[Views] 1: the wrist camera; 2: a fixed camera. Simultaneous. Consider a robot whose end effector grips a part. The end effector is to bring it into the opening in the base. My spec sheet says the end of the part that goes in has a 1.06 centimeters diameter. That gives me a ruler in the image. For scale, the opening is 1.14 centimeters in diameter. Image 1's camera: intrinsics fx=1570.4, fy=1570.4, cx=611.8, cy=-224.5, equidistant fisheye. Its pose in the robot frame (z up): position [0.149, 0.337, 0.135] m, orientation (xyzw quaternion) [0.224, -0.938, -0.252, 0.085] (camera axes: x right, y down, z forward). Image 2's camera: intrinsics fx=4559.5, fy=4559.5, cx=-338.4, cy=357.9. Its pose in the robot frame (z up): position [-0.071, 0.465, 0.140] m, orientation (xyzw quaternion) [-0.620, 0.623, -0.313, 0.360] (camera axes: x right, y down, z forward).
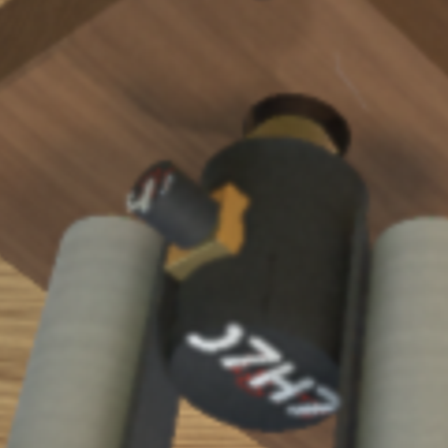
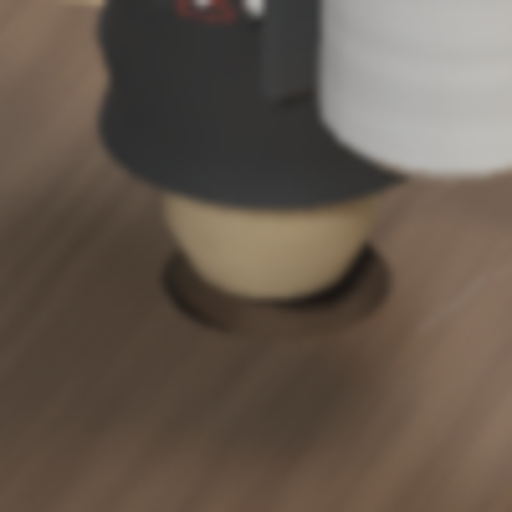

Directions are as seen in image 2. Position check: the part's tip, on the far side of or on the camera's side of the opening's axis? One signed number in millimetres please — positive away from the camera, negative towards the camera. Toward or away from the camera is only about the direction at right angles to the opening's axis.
0.2
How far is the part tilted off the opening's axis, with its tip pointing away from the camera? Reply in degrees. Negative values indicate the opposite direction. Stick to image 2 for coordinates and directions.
0
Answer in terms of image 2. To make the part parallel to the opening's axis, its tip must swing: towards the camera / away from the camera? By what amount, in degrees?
0°
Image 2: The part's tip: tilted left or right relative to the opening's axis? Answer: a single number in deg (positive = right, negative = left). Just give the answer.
0
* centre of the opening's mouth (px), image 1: (296, 133)
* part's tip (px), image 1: (292, 143)
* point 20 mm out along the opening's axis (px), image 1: (274, 279)
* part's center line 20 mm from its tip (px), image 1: (269, 290)
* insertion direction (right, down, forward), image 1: [-0.05, -0.51, 0.86]
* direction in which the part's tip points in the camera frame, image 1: [-0.05, -0.51, 0.86]
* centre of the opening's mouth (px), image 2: (277, 278)
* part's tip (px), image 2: (270, 255)
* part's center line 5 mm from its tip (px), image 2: (271, 168)
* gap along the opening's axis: 1.2 mm
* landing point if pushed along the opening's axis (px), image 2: (270, 276)
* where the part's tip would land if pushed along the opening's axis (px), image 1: (293, 135)
